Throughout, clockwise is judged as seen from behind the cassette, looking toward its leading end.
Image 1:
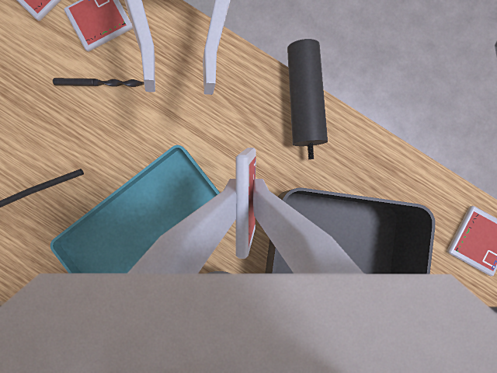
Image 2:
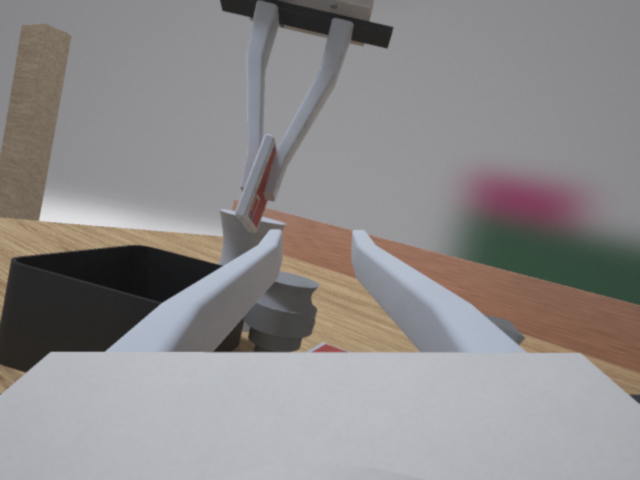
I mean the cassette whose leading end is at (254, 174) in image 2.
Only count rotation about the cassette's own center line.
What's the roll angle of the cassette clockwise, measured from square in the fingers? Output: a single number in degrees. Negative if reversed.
-6.0
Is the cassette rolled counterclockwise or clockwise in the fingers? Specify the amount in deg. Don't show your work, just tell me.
Counterclockwise, 6.0°
